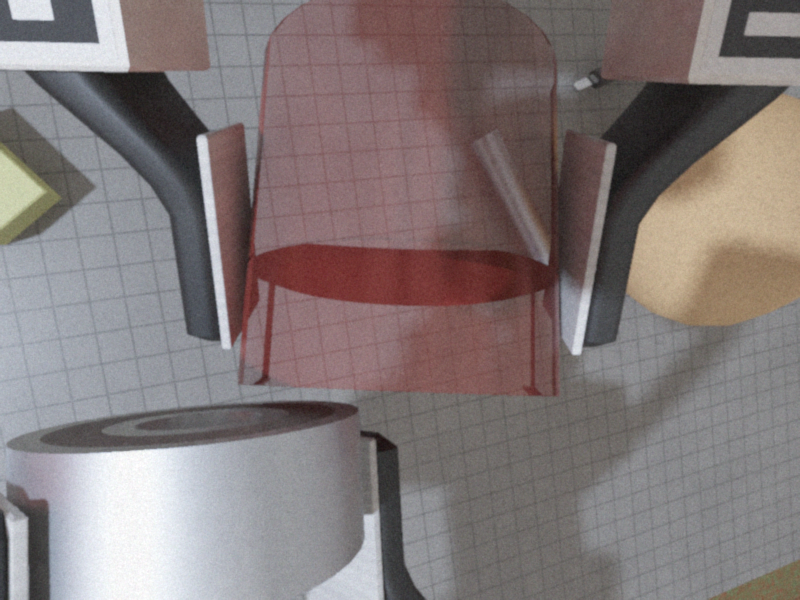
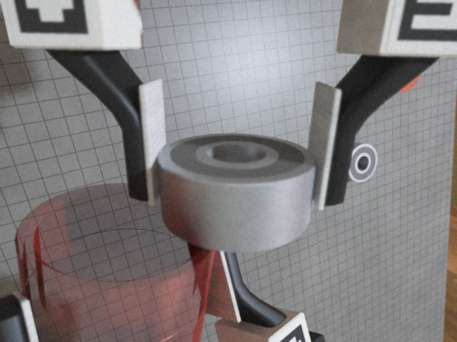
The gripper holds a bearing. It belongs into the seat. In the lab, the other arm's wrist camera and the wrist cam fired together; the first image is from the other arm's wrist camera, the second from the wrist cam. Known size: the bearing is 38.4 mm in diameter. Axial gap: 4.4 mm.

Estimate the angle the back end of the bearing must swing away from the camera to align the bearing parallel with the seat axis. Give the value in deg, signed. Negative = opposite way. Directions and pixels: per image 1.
-3.9

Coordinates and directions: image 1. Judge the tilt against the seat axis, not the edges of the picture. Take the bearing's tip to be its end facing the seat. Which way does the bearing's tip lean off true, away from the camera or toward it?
Toward

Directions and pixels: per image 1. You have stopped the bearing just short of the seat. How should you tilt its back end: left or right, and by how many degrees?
Left, 6.0°

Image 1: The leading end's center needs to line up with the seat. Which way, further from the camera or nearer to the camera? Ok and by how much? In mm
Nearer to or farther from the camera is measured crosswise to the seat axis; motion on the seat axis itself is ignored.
10 mm further

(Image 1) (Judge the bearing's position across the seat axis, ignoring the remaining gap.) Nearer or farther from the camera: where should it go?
farther
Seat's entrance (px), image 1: (398, 390)
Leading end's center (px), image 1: (200, 419)
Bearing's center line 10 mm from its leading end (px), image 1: (203, 504)
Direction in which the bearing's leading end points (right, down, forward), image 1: [-0.06, -1.00, 0.07]
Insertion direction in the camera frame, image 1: [0.04, -0.99, 0.15]
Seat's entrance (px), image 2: (126, 222)
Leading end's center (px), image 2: (235, 208)
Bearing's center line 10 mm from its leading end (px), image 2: (236, 173)
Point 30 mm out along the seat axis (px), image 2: (129, 100)
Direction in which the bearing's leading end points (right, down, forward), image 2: [-0.02, 0.93, 0.37]
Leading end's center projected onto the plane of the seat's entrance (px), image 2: (232, 222)
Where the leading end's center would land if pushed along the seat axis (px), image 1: (203, 383)

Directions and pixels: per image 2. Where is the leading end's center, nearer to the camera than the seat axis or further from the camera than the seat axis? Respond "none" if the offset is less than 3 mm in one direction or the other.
Further

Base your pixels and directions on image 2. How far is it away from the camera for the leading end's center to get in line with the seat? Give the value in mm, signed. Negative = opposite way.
-4
